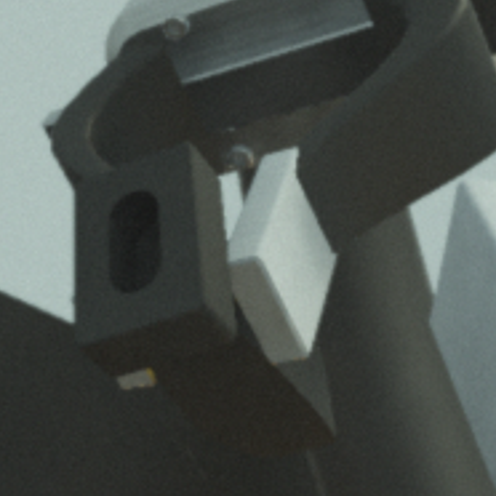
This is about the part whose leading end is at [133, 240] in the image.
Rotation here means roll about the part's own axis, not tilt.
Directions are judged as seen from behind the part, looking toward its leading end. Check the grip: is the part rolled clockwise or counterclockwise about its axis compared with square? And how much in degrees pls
Clockwise, 8°
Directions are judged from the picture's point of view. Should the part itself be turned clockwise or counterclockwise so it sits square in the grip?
Clockwise
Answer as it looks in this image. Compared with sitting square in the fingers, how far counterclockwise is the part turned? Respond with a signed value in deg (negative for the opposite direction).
8
